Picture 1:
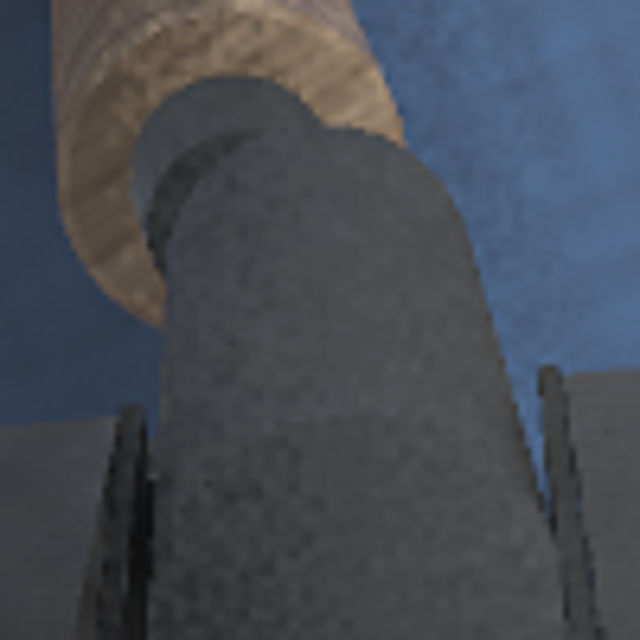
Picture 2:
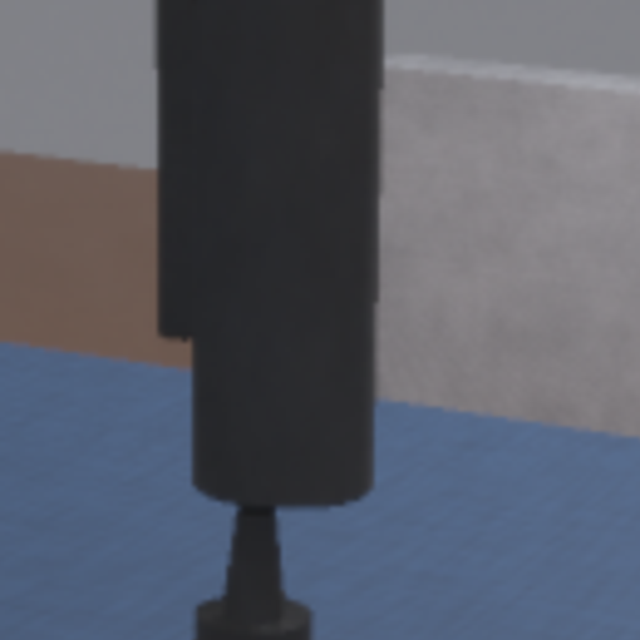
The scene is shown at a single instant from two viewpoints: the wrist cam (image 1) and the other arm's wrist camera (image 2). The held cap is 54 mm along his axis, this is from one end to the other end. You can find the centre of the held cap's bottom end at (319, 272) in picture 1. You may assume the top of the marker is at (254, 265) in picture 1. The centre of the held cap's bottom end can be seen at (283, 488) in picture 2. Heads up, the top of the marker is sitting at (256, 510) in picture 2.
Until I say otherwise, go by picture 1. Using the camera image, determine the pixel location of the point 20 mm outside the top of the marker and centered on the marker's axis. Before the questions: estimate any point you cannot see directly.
(279, 376)
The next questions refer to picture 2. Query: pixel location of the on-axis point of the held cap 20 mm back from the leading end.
(286, 207)
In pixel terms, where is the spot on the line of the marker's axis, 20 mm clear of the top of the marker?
(261, 236)
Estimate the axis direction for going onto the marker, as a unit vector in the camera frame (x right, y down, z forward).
[-0.06, 0.93, 0.37]
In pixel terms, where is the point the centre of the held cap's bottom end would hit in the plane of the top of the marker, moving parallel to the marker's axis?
(282, 518)
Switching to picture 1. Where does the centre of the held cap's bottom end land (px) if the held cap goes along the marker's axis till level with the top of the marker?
(316, 260)
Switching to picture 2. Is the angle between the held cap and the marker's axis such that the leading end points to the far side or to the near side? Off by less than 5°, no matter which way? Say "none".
none
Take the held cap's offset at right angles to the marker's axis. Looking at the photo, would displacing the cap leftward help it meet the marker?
Yes
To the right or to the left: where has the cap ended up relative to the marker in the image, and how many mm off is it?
To the right, 2.0 mm
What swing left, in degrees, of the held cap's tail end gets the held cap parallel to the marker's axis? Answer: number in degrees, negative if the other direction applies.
-1
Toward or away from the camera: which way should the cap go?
Away from the camera
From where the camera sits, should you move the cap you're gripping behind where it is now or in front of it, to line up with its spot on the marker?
Behind
